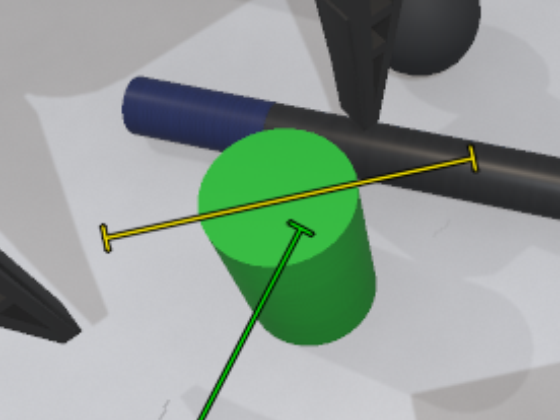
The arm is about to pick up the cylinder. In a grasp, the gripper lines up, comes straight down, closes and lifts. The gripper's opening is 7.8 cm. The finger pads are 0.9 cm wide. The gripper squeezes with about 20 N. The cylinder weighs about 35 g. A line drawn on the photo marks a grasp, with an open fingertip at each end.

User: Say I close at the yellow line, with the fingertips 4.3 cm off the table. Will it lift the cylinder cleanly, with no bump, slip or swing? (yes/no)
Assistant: yes
